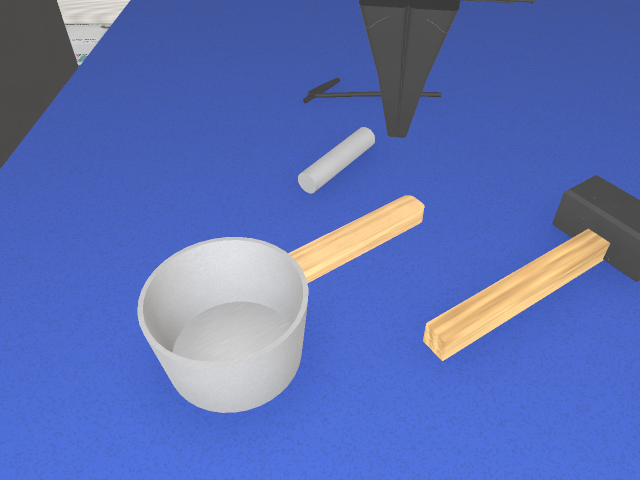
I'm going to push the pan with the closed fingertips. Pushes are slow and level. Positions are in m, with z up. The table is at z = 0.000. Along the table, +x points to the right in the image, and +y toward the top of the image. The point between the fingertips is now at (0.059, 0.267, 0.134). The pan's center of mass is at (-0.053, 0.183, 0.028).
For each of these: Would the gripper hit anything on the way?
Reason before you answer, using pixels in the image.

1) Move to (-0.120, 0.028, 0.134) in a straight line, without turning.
Path of the gripper's tip: (397, 134) to (3, 474)
Height above the table: 0.134 m to 0.134 m
Nothing is in the way.
Answer: No
